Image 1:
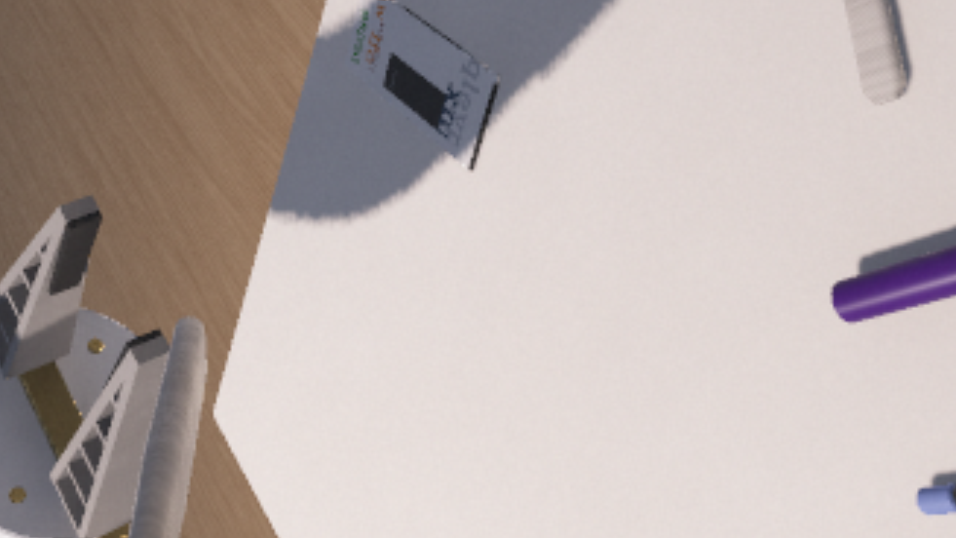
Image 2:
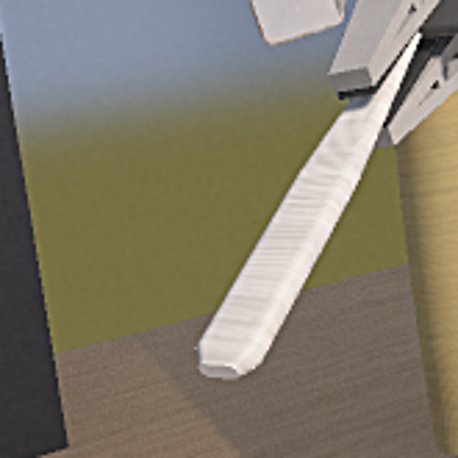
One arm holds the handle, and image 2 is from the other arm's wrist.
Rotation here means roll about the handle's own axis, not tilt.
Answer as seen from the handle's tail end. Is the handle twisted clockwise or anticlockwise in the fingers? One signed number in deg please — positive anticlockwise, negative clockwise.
+5
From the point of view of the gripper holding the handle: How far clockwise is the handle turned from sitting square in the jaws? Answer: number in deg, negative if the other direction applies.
-5
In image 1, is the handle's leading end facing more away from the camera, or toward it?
away
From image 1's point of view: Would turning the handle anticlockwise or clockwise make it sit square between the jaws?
clockwise
